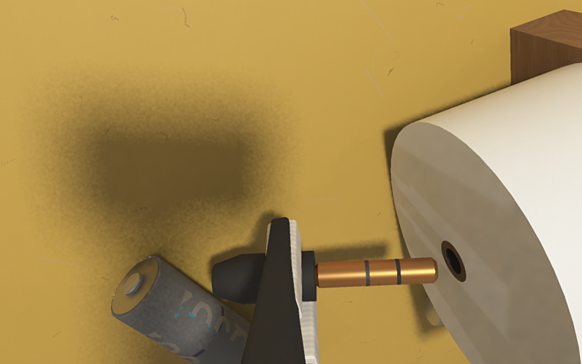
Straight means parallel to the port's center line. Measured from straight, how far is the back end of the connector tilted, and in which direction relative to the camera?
8°, away from the camera

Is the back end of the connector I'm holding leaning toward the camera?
No.

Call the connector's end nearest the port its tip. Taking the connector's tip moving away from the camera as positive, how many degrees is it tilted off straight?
-8°

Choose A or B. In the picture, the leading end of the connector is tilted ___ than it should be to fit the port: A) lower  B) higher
A
